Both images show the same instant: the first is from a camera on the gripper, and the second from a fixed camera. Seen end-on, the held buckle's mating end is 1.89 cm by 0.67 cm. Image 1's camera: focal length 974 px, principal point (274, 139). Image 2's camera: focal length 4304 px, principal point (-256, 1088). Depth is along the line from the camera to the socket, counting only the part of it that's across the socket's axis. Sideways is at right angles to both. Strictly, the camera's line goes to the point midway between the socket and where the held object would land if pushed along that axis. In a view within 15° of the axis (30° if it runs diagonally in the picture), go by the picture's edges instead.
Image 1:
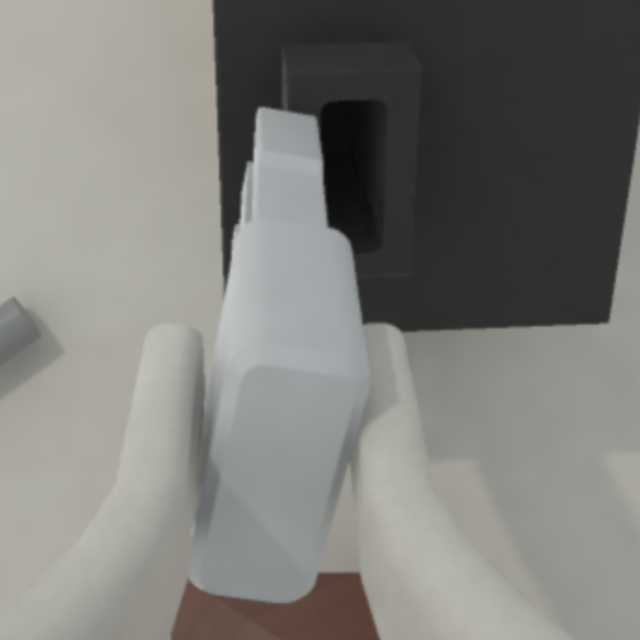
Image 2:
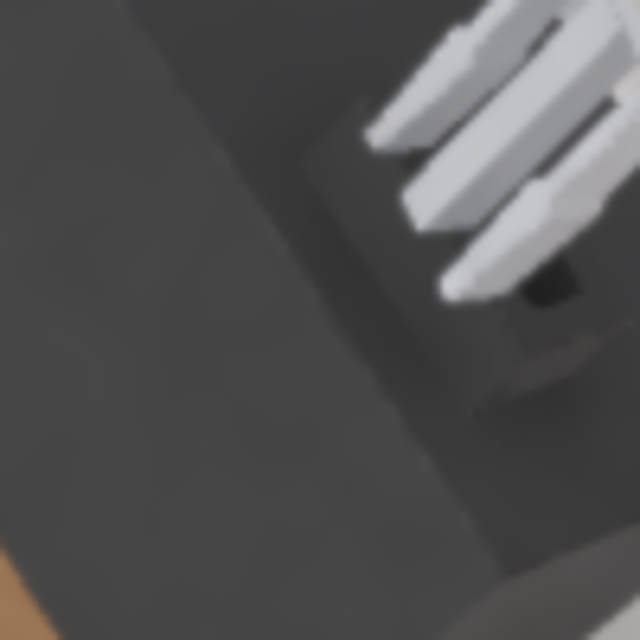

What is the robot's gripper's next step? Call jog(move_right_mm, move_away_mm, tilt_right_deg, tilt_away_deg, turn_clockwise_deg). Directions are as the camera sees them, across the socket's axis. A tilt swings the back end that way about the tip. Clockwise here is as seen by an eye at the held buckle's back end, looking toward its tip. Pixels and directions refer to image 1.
jog(8.9, 2.7, 3, 1, -11)
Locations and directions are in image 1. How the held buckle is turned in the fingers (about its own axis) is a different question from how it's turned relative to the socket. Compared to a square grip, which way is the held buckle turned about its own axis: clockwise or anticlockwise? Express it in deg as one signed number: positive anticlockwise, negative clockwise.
-10.6
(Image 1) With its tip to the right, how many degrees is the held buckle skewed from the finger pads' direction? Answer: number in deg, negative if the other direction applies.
0.0
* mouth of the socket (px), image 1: (352, 179)
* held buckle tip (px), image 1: (273, 179)
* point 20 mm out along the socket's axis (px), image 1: (377, 269)
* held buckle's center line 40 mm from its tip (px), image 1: (273, 407)
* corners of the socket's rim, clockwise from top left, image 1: (319, 101), (388, 99), (382, 252), (318, 255)
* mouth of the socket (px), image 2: (497, 209)
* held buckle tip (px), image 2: (435, 213)
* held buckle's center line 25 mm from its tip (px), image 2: (609, 37)
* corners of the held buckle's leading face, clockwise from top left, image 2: (366, 133), (423, 128), (504, 294), (448, 300)
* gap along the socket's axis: 1.2 mm
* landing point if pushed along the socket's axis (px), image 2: (427, 221)
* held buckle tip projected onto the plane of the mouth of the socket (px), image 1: (273, 174)
